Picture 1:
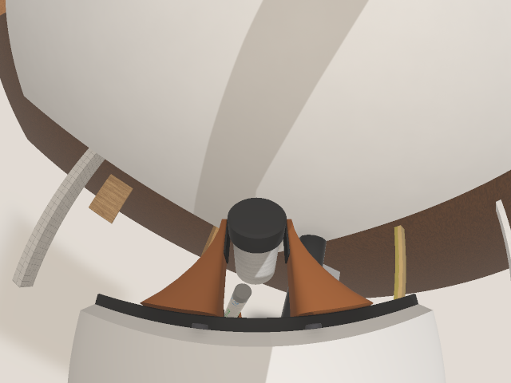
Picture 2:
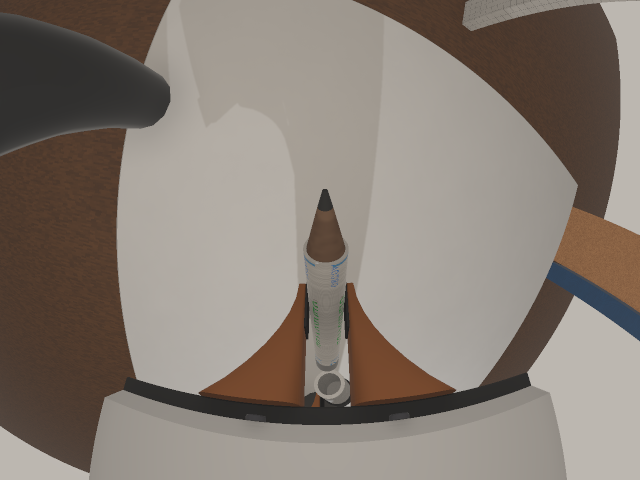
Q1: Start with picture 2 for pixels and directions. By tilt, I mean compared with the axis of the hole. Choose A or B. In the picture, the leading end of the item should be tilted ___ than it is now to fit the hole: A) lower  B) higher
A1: B

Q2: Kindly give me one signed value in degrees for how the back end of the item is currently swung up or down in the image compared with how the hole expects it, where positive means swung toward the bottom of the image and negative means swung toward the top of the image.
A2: -2°

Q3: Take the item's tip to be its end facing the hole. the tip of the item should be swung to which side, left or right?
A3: right

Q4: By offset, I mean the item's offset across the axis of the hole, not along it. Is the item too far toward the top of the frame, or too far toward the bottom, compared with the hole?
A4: Too far toward the top

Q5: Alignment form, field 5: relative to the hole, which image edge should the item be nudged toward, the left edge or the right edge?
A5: Left edge

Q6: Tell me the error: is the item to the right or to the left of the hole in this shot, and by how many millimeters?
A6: To the right, 7.4 millimeters
